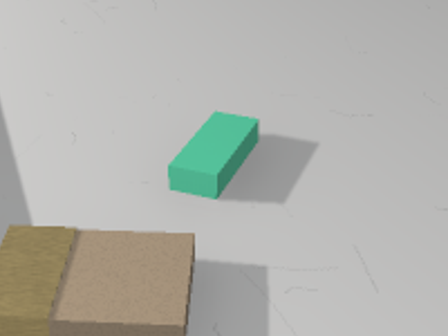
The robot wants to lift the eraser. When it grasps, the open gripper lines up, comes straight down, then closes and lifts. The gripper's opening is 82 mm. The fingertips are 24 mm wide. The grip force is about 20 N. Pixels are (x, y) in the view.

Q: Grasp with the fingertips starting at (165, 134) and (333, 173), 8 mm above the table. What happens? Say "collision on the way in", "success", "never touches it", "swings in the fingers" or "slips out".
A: success
